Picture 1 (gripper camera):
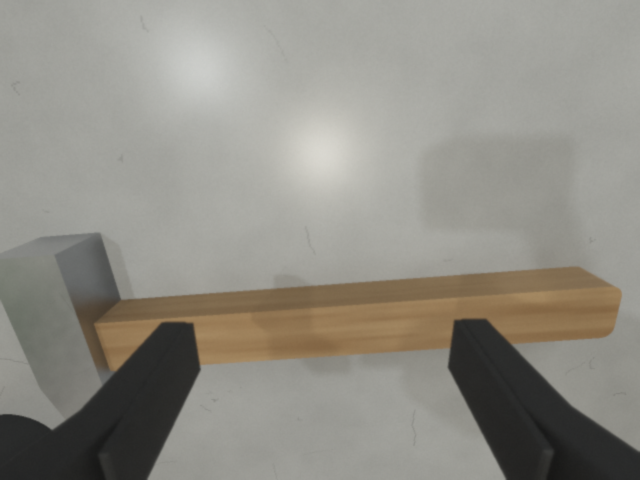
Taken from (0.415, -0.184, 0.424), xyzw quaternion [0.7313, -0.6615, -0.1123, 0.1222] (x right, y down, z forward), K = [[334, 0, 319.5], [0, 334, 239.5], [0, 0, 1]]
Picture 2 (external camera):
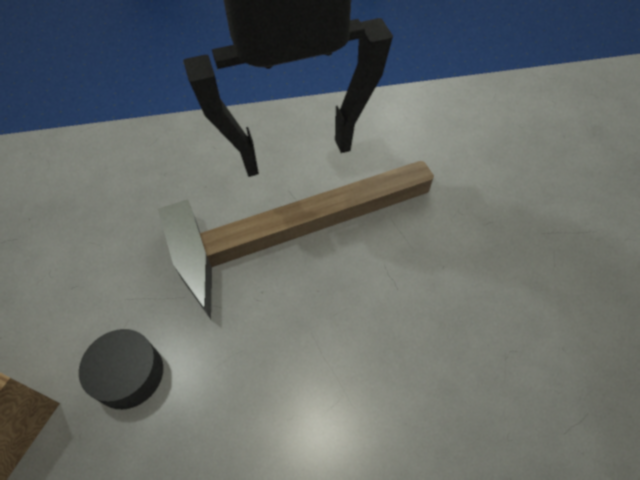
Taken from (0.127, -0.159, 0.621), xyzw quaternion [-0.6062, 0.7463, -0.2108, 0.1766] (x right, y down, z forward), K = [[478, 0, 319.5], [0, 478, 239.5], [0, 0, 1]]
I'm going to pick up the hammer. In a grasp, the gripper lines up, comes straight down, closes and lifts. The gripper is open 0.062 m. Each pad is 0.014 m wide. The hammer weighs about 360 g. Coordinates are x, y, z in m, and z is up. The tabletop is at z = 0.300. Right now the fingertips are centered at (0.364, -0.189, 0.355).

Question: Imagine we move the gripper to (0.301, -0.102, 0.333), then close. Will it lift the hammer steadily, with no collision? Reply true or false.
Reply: false
